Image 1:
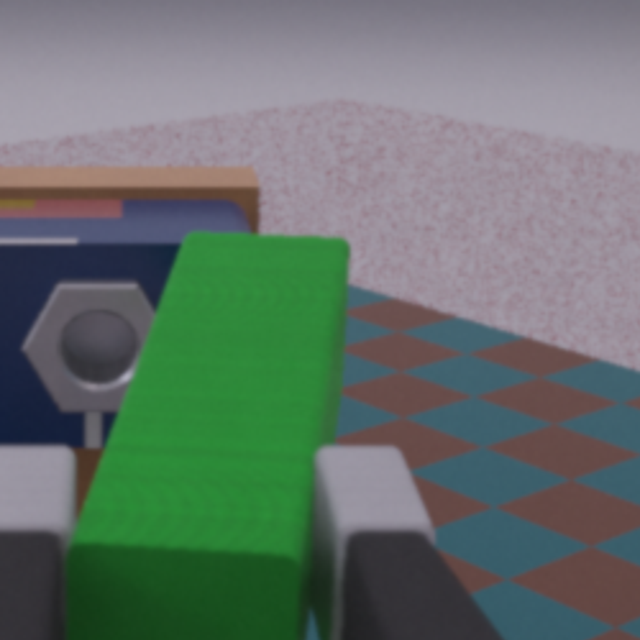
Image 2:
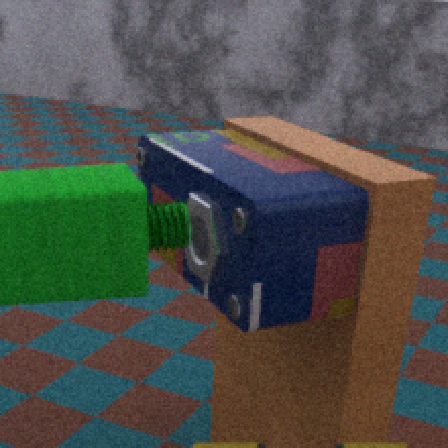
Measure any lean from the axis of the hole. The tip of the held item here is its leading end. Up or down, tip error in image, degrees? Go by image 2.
Down 3°
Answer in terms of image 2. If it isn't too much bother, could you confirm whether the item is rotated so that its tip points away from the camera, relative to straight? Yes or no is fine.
No
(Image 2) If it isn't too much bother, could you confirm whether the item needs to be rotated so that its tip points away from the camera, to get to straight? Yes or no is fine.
Yes
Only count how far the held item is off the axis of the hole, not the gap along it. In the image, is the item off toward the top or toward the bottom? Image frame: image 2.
Top
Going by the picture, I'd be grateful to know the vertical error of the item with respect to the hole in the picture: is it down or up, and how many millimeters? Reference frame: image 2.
Up, 3 mm
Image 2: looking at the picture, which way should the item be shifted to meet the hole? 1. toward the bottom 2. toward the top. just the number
1
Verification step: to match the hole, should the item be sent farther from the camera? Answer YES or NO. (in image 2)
YES
